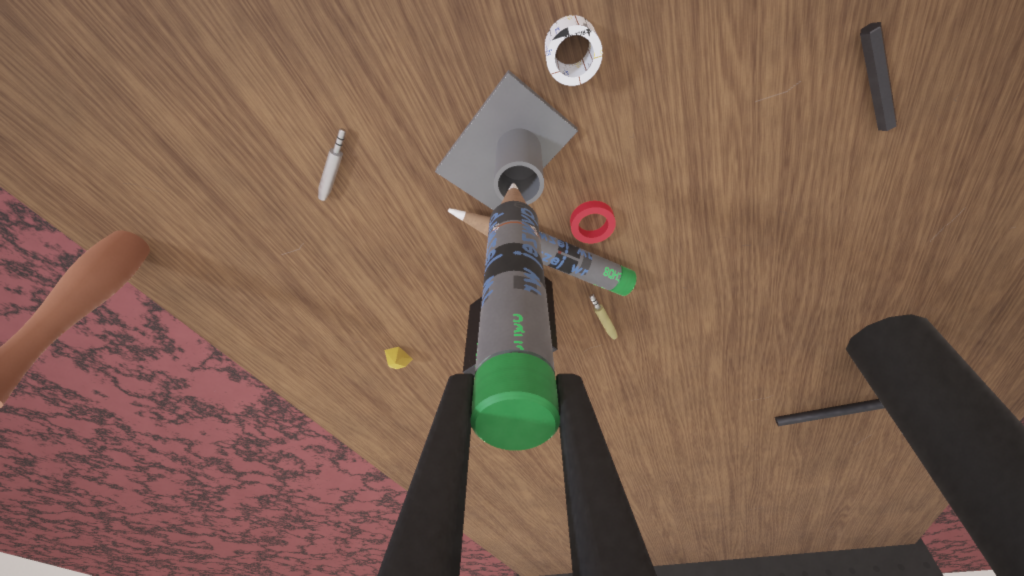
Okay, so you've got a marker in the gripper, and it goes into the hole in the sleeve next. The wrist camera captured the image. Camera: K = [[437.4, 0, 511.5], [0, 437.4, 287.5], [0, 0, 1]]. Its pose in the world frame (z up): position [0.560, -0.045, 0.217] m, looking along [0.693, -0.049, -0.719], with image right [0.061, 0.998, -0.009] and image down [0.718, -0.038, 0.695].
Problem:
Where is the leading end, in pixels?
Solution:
(513, 185)
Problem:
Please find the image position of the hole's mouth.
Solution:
(518, 184)
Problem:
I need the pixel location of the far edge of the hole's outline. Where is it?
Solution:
(518, 202)
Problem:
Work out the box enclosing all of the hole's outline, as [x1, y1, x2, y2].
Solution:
[497, 165, 539, 202]
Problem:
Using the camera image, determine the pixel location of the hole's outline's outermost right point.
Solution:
(539, 184)
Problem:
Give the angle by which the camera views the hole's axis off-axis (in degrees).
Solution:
31
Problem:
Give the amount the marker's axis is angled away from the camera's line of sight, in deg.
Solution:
22
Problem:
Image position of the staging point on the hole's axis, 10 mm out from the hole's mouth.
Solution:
(518, 196)
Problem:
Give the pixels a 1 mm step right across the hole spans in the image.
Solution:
2.2
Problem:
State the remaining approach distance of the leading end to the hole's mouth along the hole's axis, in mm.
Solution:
11.5 mm
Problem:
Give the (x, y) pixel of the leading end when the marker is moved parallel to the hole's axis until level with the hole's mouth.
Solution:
(513, 172)
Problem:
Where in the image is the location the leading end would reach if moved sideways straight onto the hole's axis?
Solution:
(518, 198)
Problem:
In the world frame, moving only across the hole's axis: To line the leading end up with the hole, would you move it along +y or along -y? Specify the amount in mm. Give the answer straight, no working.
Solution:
2.0 mm +y
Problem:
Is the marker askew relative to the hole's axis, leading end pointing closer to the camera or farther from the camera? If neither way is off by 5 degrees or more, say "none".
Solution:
farther
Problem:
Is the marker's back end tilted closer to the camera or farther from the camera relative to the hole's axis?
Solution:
closer
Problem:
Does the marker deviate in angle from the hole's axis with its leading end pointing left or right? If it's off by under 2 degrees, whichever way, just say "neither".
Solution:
neither
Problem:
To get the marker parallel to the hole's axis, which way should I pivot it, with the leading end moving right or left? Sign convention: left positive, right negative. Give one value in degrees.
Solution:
-1
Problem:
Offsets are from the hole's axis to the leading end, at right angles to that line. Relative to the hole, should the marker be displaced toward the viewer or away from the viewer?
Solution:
Away from the viewer
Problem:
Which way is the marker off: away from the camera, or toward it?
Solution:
toward
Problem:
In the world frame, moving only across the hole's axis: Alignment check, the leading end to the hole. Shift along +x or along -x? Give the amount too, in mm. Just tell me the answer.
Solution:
6.6 mm +x
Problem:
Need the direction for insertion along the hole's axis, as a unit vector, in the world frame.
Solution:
[0.00, 0.00, -1.00]
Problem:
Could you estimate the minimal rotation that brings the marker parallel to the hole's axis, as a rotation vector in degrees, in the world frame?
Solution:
[1, 9, 0]
